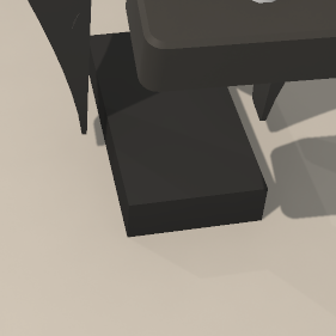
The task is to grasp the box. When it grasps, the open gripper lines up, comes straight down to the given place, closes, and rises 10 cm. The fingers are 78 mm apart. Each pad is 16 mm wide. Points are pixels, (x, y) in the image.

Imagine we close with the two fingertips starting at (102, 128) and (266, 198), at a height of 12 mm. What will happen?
A finger hits the box on the way in.
